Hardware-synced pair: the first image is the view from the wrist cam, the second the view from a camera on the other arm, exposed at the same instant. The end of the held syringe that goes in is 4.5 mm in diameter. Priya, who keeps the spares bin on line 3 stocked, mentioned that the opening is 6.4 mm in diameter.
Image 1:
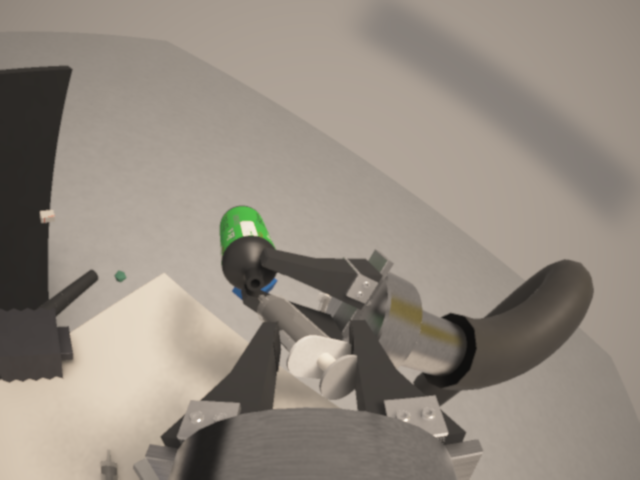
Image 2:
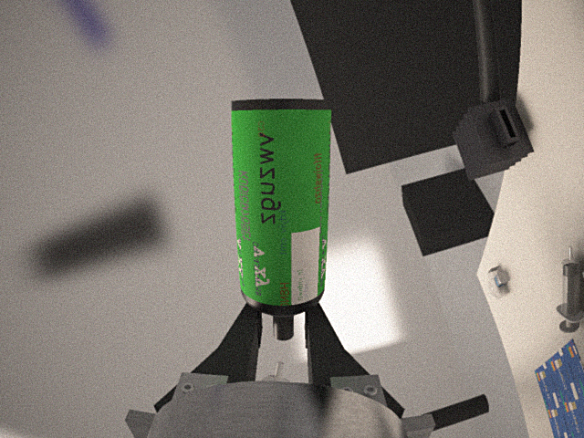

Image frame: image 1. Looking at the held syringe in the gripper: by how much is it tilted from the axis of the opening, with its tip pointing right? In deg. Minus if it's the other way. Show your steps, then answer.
Tip at (261, 297)
50 mm back along its center line: (304, 341)
If it were straight, that would be at (276, 350)
The difference has a component of 29.8 px right
At about 2.19 px/mm, that's 29.8 / 2.19 = 13.6 mm
Its back end leans asin(13.6 / 50) = 16° that way, so its tip points left
Final answer: -16
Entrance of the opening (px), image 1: (255, 283)
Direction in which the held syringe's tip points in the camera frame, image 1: [-0.53, -0.27, 0.81]
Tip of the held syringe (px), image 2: (280, 363)
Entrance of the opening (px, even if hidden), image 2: (283, 334)
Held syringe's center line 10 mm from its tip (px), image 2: (278, 376)
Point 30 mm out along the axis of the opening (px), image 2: (284, 372)
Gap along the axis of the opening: 21.9 mm
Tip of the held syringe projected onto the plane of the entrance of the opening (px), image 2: (279, 334)
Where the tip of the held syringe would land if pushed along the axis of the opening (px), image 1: (256, 280)
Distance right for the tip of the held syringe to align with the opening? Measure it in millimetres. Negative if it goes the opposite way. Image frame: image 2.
2.1
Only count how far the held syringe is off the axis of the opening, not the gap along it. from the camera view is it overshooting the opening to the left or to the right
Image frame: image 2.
to the left
